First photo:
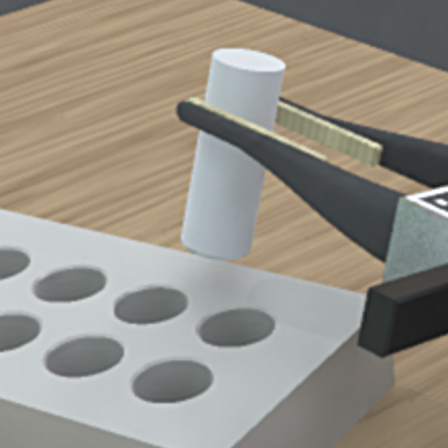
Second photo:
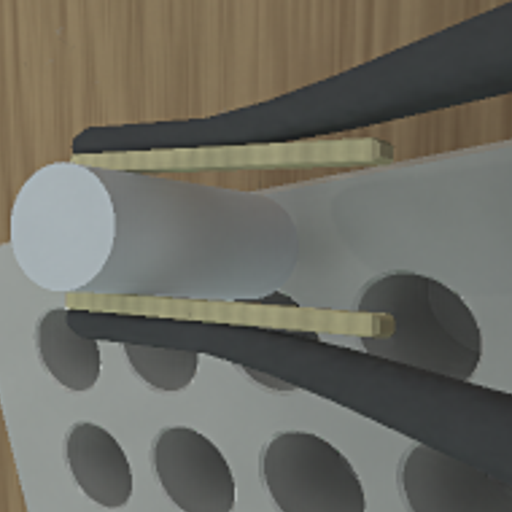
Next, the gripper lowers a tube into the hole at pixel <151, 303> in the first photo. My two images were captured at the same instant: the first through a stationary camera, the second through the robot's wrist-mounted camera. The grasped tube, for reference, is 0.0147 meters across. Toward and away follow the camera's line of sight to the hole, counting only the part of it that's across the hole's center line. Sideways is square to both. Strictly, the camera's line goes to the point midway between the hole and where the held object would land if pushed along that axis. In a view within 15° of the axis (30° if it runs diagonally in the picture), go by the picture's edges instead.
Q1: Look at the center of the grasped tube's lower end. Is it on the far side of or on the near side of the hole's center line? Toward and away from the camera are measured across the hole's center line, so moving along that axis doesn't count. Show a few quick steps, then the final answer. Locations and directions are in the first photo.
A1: The first photo: tip at (215, 247), hole at (151, 303)
The second photo: tip at (249, 246), hole at (268, 340)
Let g be the gap along the axis, d the offset away from the first photo's camera, and s the offset to the right in the first photo
s ≈ 14.4 mm
In the first photo it looks 9.5 mm out along the axis: 0.87 g + 0.48 d - 0.01 s = 9.5
In the second photo it looks -12.4 mm across the axis (down is positive): -0.91 d - 0.41 s = -12.4
Solving: g = 7.1 mm, d = 7.1 mm
Answer: far side
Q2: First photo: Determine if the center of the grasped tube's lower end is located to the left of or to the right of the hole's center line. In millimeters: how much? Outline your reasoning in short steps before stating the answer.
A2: Tip at (215, 247), hole at (151, 303)
Gap along the axis ≈ 7.1 mm
Pushed straight in, it lands at (218, 277)
Its miss has a component of 70.4 px right
Scale that way ≈ 4.88 px/mm
Offset = 70.4 / 4.88 = 14.4 mm
Answer: right, 14.4 mm
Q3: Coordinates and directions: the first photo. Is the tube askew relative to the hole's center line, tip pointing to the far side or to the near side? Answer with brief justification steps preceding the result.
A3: If it were straight, the tube would be seen about 63° from end-on
It's seen about 68° from end-on
Its back end leans 68 - 63 = 5° to the far side, so its tip points to the near side
Answer: near side
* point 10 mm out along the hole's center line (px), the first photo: (145, 260)
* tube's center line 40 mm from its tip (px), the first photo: (248, 64)
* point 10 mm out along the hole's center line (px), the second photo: (225, 357)
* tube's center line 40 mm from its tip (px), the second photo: (65, 227)
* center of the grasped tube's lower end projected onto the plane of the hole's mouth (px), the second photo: (280, 236)
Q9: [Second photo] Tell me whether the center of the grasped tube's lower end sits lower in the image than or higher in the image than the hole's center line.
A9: higher
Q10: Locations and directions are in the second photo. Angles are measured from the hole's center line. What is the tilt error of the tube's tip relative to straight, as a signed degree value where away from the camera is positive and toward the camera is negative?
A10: +12°
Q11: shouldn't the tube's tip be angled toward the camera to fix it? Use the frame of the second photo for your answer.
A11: yes
